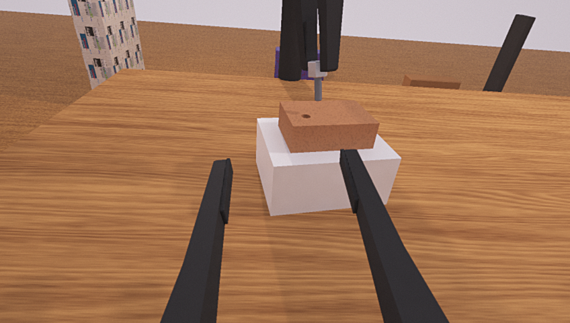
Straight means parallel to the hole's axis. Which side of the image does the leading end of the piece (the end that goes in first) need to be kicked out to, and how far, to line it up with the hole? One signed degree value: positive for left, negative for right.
9°
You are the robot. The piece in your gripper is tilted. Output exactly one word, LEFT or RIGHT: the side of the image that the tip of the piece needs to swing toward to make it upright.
LEFT
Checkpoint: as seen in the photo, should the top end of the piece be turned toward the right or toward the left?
right
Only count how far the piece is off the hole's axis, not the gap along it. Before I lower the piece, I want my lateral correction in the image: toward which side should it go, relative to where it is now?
The left.
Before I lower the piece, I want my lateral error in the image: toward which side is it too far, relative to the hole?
The right.
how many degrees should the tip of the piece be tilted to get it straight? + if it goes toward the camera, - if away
-11°
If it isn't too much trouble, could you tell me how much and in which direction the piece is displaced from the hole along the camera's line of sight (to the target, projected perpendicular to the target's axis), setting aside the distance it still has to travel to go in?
6 mm away from the camera
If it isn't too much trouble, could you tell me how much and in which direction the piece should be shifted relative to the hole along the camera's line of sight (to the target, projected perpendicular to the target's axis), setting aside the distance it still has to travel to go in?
6 mm toward the camera
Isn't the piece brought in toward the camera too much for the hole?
No
